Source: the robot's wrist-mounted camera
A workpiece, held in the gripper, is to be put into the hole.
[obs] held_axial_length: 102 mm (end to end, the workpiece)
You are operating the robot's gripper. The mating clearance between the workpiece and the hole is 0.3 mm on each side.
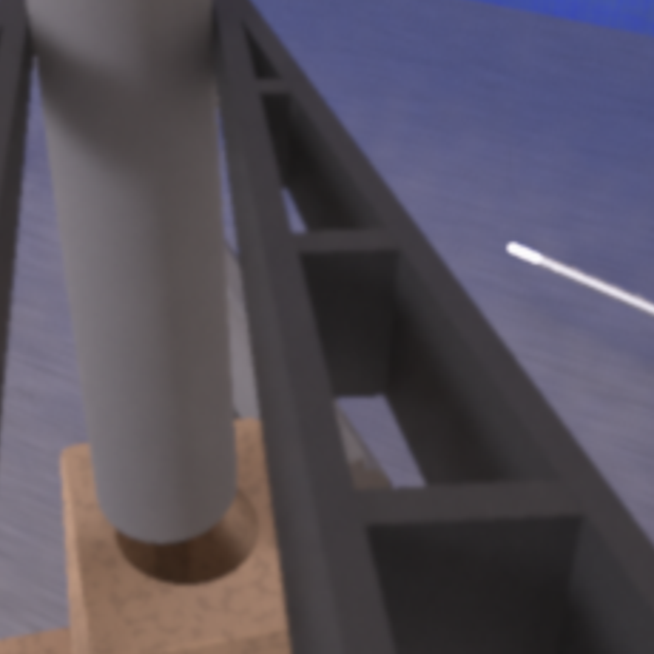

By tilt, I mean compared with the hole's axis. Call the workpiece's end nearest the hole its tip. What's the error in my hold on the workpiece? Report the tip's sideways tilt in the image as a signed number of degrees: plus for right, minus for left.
3°

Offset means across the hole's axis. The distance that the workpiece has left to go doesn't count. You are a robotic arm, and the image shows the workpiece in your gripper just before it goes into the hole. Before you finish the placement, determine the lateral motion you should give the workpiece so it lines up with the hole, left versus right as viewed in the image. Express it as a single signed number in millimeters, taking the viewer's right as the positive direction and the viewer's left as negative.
+3.1 mm

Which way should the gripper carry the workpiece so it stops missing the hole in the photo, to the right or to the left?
It should carry it to the right.

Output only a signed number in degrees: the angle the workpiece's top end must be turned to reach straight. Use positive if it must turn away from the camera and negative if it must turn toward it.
4

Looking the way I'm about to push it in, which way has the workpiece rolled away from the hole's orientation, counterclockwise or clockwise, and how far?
Clockwise, 9°.

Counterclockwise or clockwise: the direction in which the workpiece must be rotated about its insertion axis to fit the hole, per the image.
counterclockwise

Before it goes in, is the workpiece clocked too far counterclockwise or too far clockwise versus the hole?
clockwise

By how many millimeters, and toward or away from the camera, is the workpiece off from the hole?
0.9 mm away from the camera.
